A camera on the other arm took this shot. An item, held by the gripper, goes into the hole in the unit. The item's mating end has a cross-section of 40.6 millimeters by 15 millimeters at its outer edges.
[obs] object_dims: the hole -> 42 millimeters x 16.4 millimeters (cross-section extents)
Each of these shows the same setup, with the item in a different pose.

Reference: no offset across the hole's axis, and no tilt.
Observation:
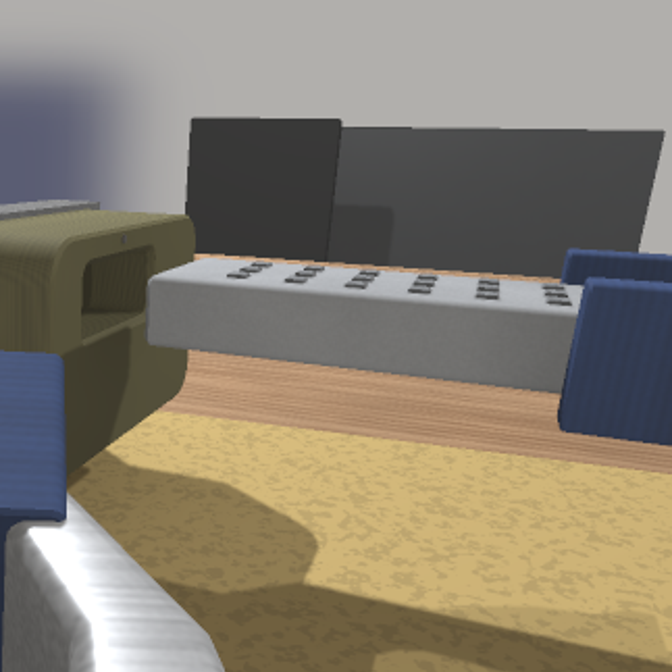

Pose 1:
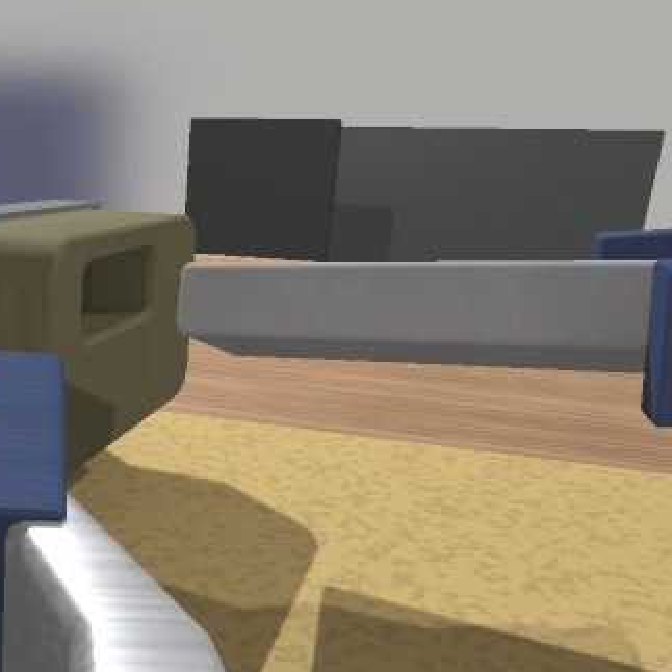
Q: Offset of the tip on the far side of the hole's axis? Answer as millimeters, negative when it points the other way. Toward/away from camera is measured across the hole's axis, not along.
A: 0
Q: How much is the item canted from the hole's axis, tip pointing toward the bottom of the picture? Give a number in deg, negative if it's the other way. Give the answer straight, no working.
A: 4
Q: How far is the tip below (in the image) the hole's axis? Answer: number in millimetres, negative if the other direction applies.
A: 3
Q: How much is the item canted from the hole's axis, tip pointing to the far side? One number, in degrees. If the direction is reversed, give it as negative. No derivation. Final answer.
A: 4

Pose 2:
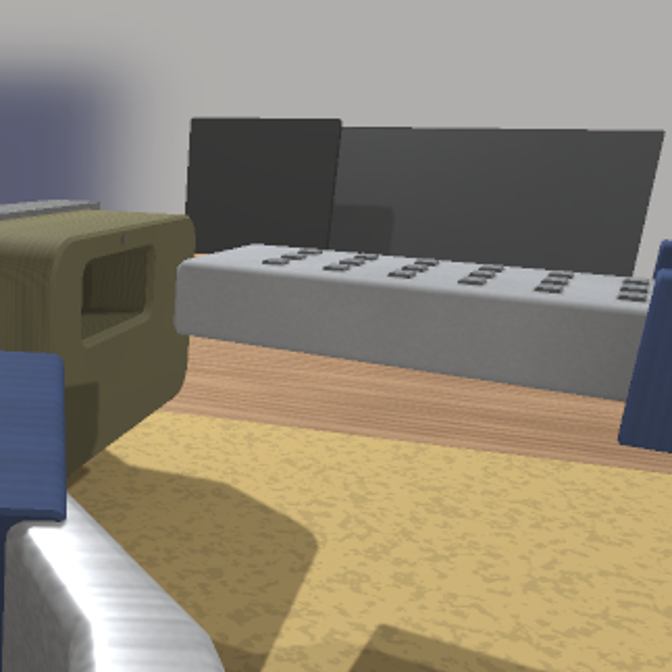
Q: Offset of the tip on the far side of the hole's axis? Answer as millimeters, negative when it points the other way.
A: -7
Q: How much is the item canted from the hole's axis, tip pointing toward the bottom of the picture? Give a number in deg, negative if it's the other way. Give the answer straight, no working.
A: -2
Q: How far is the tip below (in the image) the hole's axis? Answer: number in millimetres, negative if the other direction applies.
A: -4
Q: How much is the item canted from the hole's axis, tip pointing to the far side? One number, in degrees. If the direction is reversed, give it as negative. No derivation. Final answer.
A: 8

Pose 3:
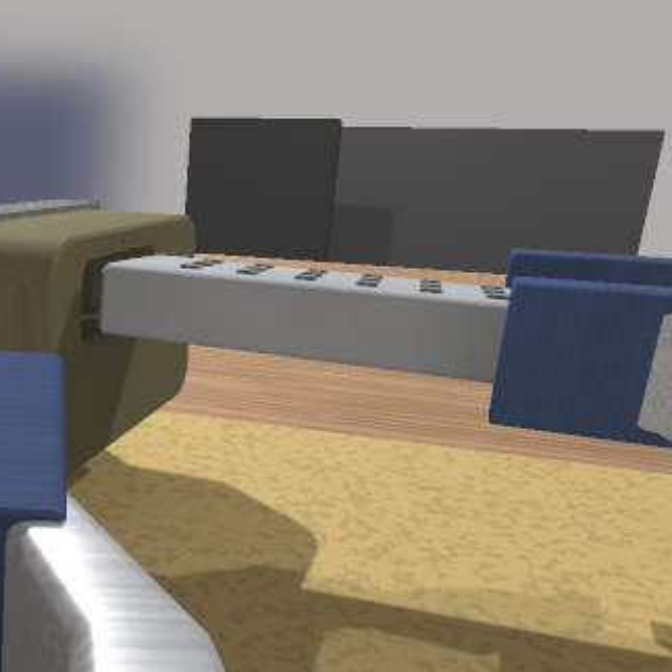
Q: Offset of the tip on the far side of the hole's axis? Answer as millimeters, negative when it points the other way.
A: -3
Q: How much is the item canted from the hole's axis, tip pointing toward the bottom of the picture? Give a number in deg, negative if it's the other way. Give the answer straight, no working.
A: -1
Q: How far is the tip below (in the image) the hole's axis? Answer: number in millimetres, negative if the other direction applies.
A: -1
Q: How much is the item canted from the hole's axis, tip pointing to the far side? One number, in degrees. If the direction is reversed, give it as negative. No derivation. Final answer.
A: -4

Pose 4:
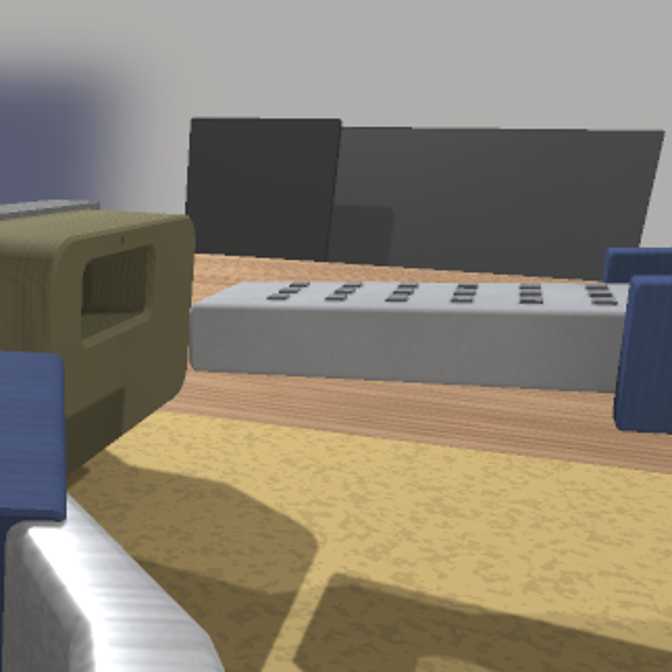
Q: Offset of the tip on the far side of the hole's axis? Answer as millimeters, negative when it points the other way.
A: 6
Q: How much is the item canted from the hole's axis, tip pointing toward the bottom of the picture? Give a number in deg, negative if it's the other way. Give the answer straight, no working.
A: 4
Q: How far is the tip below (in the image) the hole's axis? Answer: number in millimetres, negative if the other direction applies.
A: 5
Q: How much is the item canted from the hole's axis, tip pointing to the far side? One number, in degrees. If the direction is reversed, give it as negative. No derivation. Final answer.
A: 2

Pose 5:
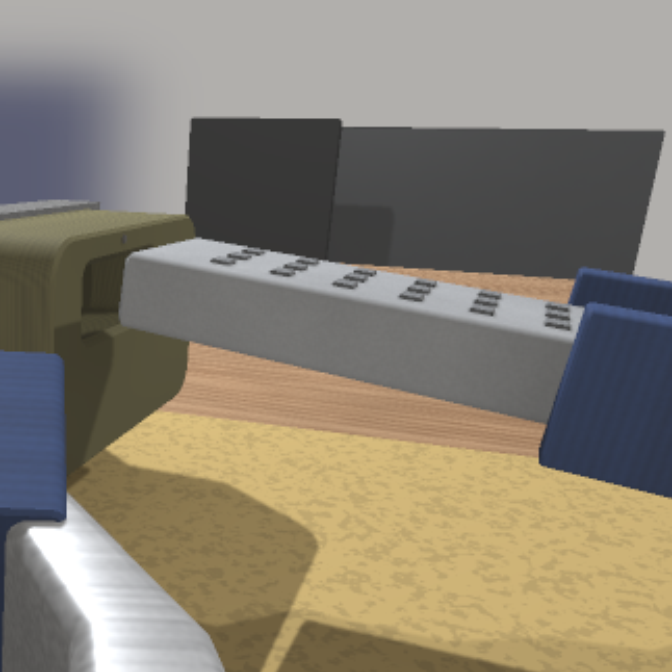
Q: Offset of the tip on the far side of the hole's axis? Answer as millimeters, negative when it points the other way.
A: -12
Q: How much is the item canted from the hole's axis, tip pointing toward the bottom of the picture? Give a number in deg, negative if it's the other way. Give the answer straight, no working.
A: -6
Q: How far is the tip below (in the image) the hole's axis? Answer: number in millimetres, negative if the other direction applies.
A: -4
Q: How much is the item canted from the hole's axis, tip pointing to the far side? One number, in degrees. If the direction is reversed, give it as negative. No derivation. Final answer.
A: 2

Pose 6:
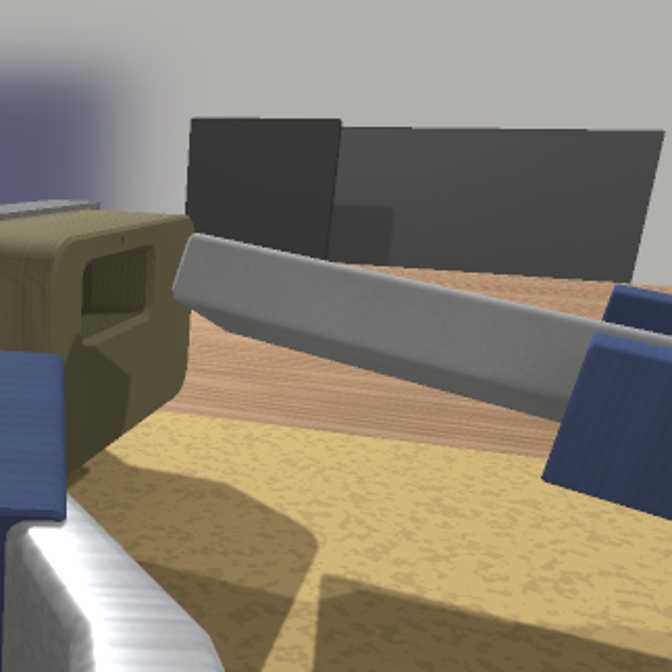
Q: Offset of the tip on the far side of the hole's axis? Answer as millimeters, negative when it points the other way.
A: 8
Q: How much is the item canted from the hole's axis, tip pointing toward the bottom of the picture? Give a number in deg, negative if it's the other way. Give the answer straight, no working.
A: -8
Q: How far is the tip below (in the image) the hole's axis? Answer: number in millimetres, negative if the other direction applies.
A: -4
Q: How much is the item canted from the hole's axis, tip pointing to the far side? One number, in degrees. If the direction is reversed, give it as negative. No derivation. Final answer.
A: 7

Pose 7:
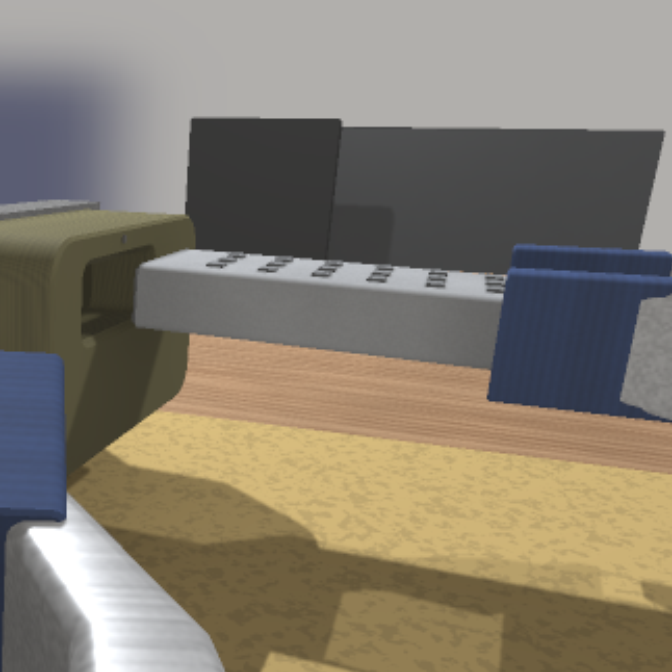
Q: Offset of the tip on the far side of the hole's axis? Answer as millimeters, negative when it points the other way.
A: 18
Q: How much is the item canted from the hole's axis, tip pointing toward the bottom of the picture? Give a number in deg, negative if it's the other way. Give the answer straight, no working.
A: -1
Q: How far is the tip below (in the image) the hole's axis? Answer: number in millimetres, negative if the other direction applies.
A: -3
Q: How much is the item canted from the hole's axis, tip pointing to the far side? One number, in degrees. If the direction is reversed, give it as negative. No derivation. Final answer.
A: -2
